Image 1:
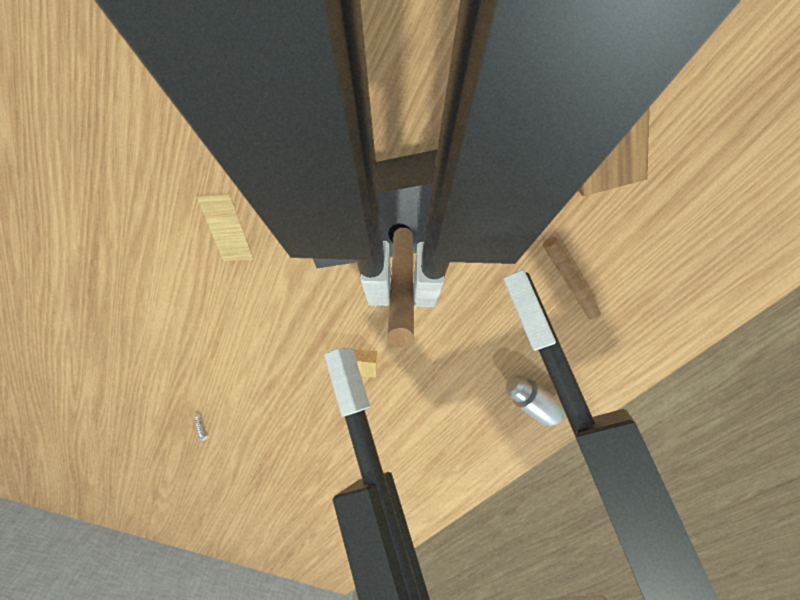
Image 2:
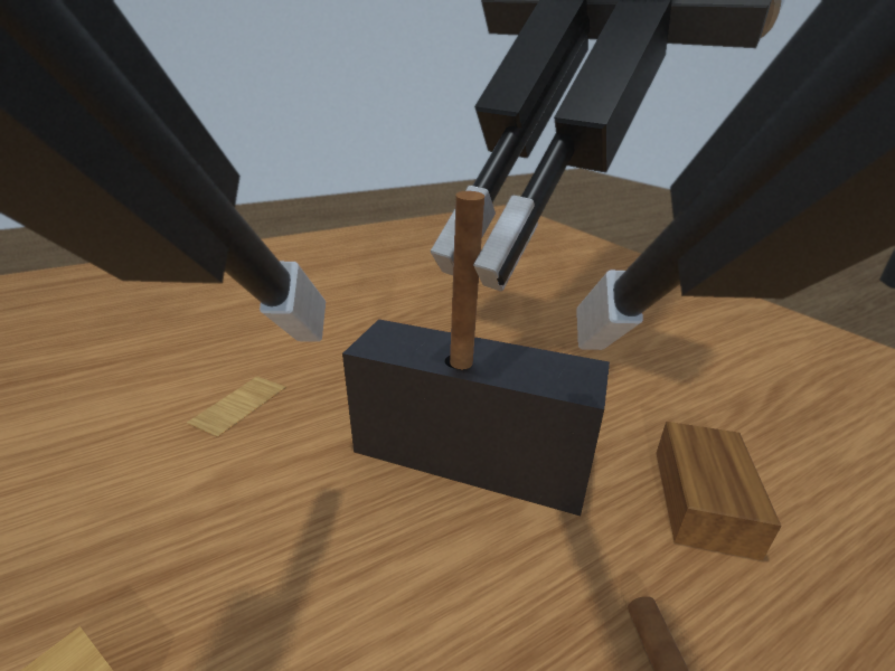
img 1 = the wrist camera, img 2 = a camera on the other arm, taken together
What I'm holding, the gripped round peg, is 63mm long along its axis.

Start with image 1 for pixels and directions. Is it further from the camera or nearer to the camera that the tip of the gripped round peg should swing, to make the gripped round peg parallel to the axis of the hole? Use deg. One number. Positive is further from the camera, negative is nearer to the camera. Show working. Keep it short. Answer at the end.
Tip at (403, 236)
50 mm back along its center line: (401, 310)
If it were straight, that would be at (392, 302)
The difference has a component of 6.9 px further from the camera
At about 2.33 px/mm, that's 6.9 / 2.33 = 3.0 mm
Its tail end leans asin(3.0 / 50) = 3° that way, so its tip points nearer to the camera
Answer: 3
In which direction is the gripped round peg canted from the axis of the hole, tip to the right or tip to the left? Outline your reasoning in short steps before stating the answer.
Tip at (403, 236)
50 mm back along its center line: (401, 310)
If it were straight, that would be at (392, 302)
The difference has a component of 10.2 px to the right
At about 2.92 px/mm, that's 10.2 / 2.92 = 3.5 mm
Its tail end leans asin(3.5 / 50) = 4° that way, so its tip points to the left
Answer: left
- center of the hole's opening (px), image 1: (399, 234)
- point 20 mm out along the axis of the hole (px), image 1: (395, 256)
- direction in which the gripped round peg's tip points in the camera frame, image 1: [0.02, -0.64, 0.77]
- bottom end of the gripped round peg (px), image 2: (461, 362)
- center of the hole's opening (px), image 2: (458, 361)
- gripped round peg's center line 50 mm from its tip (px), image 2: (468, 236)
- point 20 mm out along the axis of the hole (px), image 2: (459, 313)
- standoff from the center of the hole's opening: 0.5 mm
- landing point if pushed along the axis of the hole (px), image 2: (461, 363)
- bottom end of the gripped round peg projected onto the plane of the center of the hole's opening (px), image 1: (403, 235)
